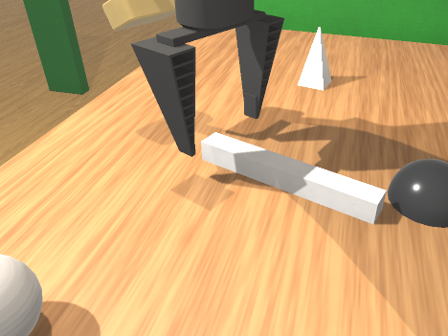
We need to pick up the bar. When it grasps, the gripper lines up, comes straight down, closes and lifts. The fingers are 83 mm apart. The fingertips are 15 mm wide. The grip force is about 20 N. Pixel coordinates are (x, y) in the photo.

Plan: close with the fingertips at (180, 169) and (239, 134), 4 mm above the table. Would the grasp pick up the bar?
Yes.
